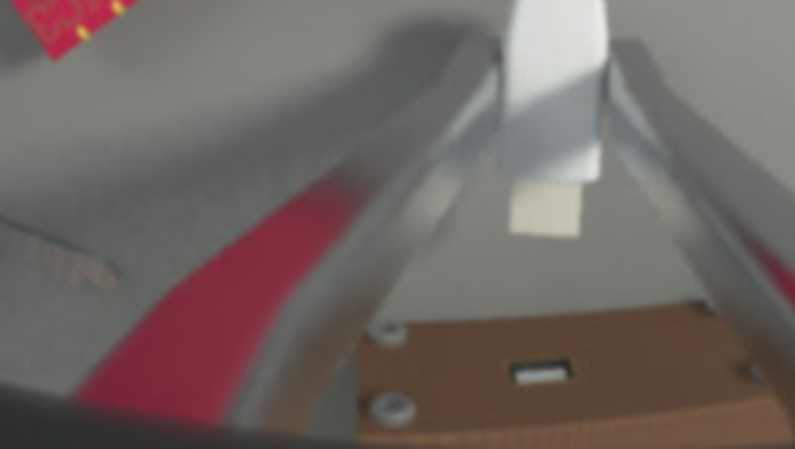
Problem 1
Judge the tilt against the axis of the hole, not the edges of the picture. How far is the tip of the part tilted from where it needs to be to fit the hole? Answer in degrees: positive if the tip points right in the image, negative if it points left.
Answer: -3°
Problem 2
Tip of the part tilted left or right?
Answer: Left
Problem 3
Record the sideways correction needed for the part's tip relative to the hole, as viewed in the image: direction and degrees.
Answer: Right, 3°
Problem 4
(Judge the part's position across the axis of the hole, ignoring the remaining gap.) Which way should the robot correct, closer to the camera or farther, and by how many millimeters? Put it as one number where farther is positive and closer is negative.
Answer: +4.5 mm
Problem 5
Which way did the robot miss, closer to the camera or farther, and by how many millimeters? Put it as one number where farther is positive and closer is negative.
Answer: -4.5 mm
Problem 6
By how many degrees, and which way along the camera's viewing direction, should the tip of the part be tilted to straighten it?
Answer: 9° away from the camera
